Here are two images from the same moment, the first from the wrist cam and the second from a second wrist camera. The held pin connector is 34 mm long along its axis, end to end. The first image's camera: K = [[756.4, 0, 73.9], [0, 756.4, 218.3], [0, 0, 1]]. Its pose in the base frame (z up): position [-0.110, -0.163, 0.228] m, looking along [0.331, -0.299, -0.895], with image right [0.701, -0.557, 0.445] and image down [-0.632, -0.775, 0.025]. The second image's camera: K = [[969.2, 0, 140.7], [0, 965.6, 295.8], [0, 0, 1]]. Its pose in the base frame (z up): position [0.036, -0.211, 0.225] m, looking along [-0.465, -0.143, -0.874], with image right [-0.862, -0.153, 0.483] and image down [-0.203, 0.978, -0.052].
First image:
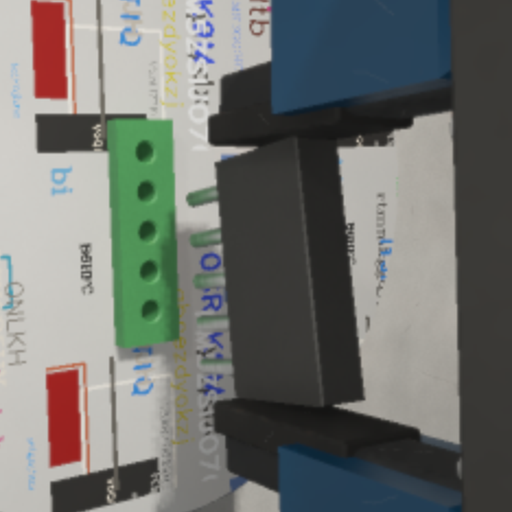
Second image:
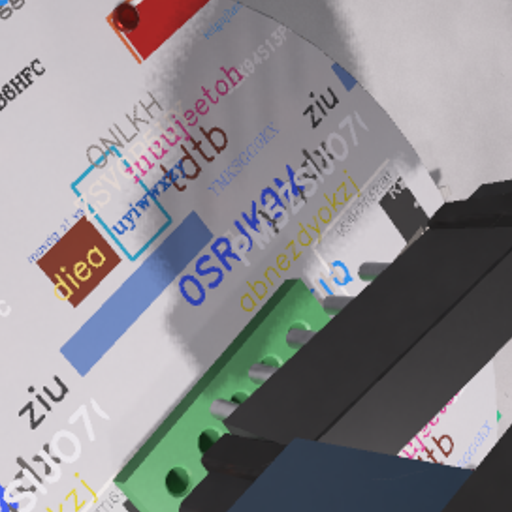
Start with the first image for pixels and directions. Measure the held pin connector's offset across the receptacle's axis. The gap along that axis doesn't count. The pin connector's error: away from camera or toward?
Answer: Away from the camera.
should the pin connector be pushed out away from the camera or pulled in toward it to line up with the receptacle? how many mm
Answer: pulled in toward the camera, 6.8 mm
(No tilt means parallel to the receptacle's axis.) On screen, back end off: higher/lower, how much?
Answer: Higher, 9.2°
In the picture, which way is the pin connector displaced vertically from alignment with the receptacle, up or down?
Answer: Down
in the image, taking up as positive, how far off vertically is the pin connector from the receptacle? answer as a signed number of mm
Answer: -8.3 mm
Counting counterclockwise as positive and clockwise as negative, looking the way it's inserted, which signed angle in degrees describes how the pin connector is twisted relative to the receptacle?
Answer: -3.0°
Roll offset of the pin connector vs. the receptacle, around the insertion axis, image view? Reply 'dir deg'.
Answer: cw 3.0
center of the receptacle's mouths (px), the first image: (148, 232)
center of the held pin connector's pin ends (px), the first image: (199, 281)
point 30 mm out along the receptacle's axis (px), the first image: (245, 240)
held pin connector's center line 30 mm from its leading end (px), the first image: (312, 269)
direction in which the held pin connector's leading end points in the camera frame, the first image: [-0.45, 0.14, 0.88]
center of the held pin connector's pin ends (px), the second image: (295, 338)
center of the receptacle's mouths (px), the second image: (241, 404)
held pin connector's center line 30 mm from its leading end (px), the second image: (422, 359)
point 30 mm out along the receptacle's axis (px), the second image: (374, 415)
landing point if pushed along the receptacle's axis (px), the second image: (258, 339)
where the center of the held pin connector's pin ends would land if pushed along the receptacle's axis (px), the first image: (172, 276)
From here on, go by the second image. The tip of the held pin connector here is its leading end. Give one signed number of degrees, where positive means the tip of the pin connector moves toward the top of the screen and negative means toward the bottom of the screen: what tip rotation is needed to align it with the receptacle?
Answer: -5.9
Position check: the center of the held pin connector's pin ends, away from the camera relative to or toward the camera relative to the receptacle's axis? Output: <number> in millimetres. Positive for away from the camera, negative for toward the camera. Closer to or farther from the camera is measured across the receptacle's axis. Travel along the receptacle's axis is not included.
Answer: 2.8
